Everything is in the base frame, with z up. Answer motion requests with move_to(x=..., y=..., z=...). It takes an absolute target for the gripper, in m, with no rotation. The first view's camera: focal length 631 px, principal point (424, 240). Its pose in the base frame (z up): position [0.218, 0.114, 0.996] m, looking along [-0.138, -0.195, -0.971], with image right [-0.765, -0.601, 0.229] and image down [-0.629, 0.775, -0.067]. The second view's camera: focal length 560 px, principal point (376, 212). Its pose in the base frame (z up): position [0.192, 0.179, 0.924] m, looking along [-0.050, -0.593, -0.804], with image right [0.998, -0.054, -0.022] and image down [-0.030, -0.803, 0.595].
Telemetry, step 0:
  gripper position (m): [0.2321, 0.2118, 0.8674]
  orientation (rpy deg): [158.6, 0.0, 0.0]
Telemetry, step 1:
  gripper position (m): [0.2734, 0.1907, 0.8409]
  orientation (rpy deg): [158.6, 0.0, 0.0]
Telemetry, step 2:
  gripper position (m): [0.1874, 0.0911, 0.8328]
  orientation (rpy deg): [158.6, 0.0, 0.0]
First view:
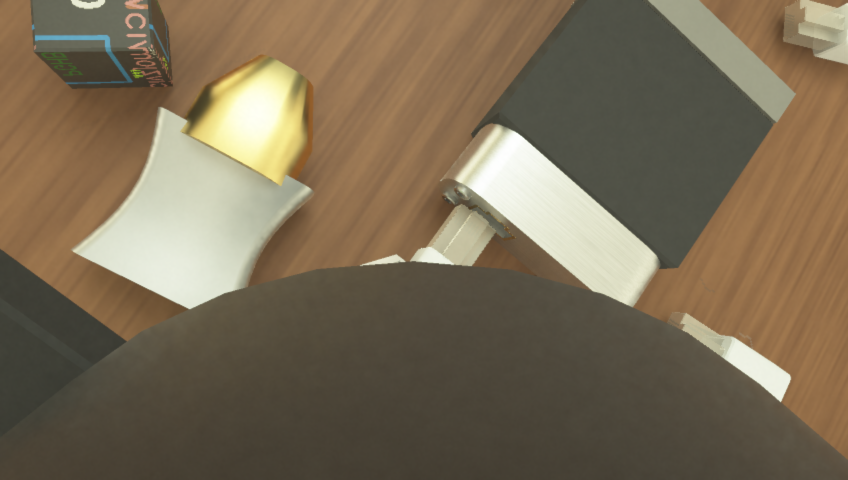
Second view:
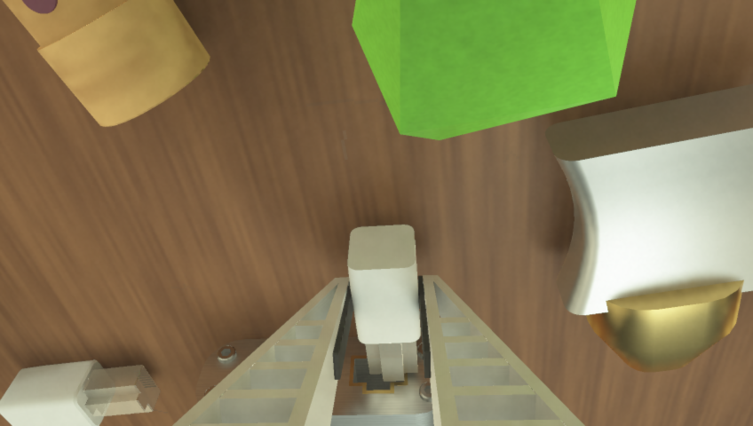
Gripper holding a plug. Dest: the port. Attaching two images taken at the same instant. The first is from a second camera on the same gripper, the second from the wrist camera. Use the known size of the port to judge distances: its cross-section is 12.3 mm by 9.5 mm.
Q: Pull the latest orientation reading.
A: [158.6, 0.0, 0.0]

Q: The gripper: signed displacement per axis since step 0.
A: [-0.0447, -0.1207, -0.0346]
